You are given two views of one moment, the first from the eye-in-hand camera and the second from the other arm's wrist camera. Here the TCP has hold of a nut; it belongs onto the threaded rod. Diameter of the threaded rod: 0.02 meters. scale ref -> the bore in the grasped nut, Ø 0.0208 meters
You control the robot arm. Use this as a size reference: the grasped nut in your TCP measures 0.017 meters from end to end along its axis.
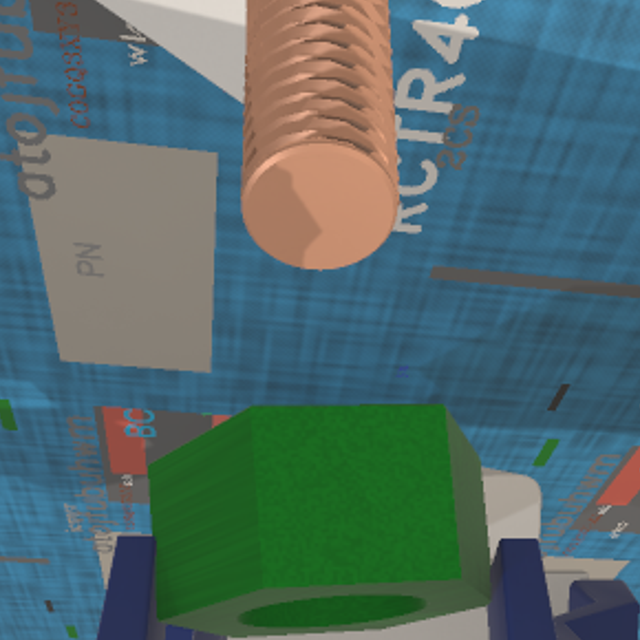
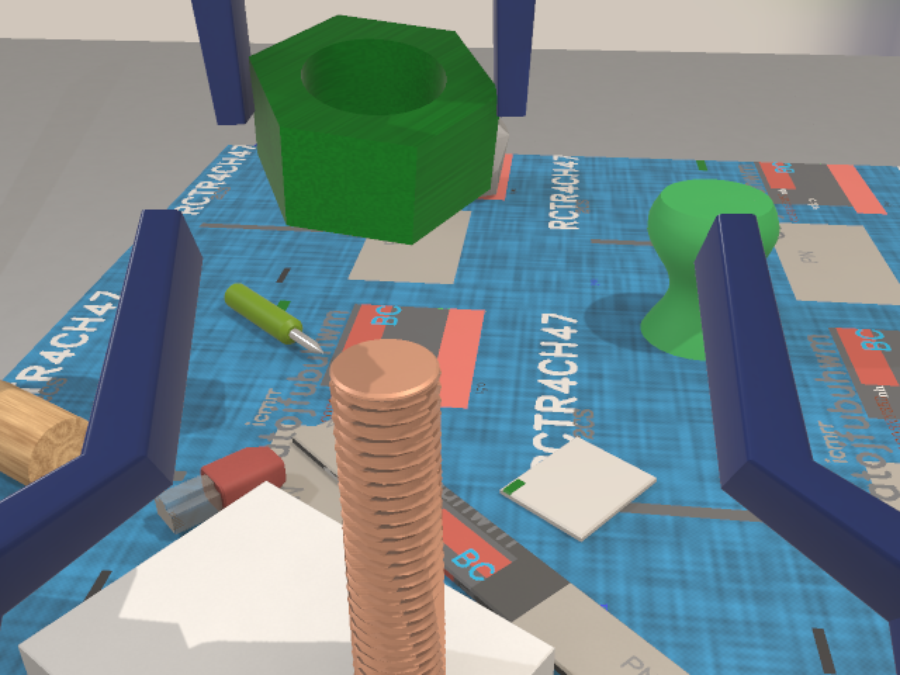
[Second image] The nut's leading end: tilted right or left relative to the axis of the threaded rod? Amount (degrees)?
Left, 3.0 deg
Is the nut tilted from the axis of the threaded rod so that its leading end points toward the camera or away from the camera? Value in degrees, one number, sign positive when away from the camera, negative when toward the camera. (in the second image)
15.6
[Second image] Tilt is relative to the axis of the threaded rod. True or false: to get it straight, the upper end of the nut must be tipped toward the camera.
False
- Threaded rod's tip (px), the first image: (319, 214)
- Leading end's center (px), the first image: (319, 459)
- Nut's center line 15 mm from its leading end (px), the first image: (330, 594)
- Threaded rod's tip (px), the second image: (384, 365)
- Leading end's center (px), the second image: (372, 172)
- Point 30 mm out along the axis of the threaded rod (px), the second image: (376, 204)
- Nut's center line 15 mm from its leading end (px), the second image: (374, 87)
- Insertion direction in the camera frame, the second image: [0.01, 0.86, 0.51]
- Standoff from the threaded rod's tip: 35.3 mm
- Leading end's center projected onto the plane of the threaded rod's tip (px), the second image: (382, 364)
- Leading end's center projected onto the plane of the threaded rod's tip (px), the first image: (317, 213)
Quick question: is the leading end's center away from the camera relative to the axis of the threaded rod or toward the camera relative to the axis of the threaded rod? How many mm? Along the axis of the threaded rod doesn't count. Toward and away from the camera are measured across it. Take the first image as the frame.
Toward, 0.1 mm
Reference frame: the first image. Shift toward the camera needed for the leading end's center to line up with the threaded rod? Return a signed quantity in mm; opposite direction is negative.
-0.1
